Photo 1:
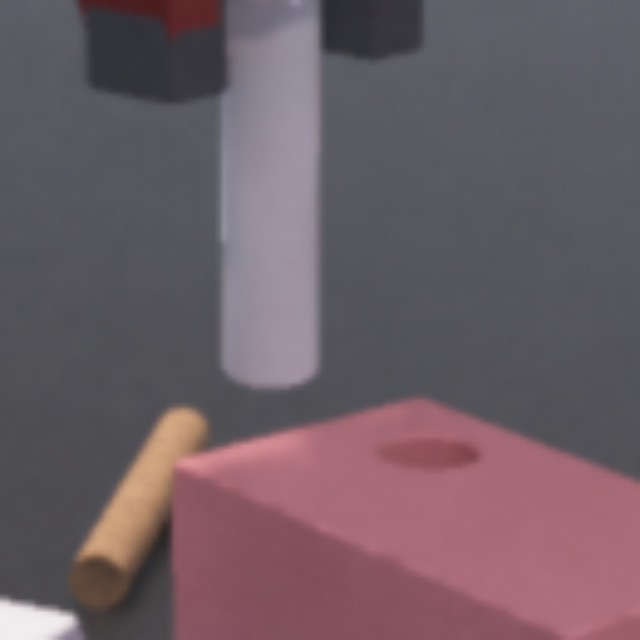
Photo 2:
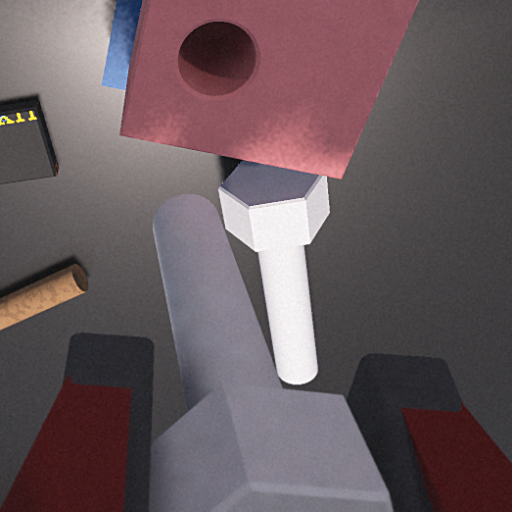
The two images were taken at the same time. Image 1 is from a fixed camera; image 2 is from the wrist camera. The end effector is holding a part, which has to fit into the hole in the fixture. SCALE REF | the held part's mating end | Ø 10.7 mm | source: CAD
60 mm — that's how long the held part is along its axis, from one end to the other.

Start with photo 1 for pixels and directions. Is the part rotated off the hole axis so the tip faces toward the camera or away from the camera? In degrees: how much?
away, 9°
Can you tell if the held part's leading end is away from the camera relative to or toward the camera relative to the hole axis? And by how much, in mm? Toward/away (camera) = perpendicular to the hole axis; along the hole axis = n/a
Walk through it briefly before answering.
Photo 1: tip at (271, 365), hole at (430, 450)
Photo 2: tip at (185, 223), hole at (216, 61)
Let g be the gap along the axis, d the offset away from photo 1's camera, and s the offset to the right in photo 1
s ≈ -18.0 mm
In photo 1 it looks 9.4 mm out along the axis: 0.94 g + 0.34 d + 0.01 s = 9.4
In photo 2 it looks -8.1 mm across the axis (right is positive): -0.88 d - 0.47 s = -8.1
Solving: g = 3.4 mm, d = 18.8 mm
Answer: away, 18.8 mm
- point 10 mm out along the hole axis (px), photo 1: (432, 364)
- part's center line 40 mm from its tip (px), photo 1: (269, 40)
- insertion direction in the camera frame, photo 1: [-0.06, 0.95, 0.32]
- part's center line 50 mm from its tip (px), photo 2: (256, 475)
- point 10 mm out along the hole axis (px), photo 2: (220, 90)
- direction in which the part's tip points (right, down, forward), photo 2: [-0.06, -0.50, 0.86]
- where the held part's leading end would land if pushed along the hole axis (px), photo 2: (185, 211)
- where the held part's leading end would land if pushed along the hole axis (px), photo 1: (271, 394)
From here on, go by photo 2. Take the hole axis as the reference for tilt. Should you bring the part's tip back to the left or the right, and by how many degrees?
The right, 7°
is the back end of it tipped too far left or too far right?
right
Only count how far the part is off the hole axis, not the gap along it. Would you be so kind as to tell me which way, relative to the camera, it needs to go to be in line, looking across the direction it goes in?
Toward the camera
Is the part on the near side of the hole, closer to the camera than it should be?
No
